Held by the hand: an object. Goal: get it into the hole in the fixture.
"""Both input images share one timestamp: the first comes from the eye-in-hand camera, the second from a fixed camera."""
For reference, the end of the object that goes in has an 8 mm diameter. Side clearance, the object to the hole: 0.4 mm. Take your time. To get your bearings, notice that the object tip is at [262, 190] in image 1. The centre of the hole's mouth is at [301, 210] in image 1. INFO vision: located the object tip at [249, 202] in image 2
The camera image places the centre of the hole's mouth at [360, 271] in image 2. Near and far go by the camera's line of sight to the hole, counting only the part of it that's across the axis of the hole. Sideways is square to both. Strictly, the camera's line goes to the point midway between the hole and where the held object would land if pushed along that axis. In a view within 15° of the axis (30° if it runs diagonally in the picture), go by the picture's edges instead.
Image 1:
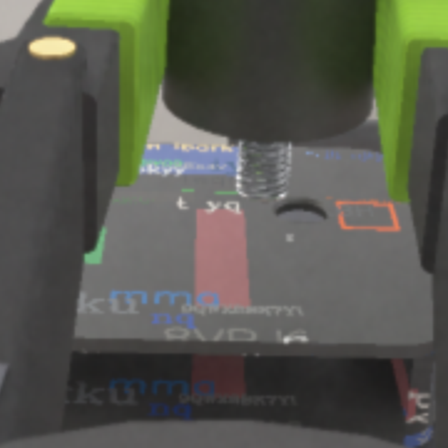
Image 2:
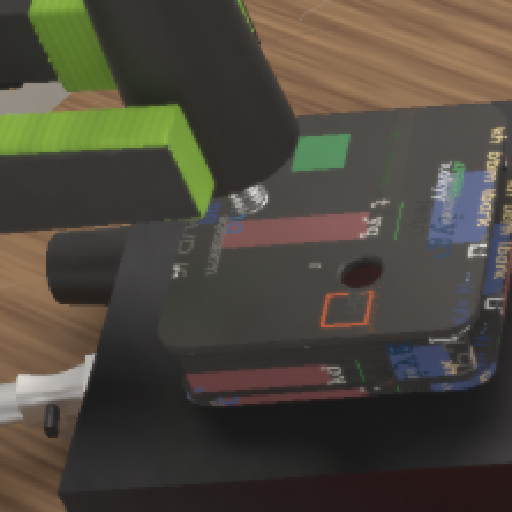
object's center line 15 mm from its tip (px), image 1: [267, 100]
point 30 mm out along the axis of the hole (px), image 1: [312, 44]
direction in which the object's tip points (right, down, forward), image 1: [-0.05, 0.92, 0.39]
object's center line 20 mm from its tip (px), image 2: [217, 130]
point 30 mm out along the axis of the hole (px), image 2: [321, 164]
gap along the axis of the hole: 13.8 mm
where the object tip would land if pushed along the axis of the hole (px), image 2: [268, 250]
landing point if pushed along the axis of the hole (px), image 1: [257, 270]

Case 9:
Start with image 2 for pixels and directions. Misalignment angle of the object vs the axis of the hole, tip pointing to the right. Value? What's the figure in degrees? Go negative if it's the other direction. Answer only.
2

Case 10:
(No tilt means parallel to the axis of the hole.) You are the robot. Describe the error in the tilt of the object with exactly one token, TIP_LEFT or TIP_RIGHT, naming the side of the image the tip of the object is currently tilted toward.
TIP_RIGHT

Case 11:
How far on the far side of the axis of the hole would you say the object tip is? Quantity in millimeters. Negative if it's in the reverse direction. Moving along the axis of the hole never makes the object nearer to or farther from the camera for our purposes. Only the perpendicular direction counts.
15.6

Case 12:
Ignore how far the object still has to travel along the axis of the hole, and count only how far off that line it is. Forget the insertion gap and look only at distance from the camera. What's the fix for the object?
Move it toward the camera.

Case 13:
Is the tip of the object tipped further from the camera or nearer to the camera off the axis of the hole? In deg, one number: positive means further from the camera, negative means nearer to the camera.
-1

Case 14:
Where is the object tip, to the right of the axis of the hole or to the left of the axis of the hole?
left

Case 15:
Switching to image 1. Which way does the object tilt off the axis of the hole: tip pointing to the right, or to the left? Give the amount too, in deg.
0 degrees
